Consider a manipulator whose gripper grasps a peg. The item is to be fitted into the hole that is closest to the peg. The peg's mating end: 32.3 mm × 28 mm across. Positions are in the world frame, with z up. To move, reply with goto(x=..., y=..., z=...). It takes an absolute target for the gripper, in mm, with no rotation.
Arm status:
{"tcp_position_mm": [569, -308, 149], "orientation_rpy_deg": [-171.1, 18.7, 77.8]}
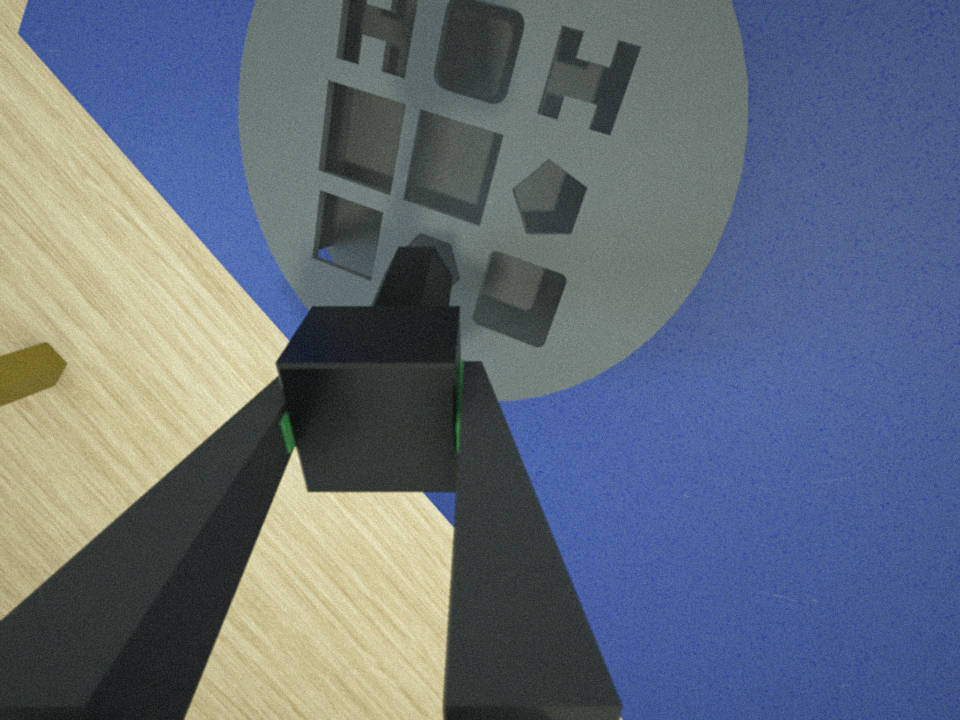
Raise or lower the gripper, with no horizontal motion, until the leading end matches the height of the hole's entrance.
goto(x=569, y=-308, z=133)
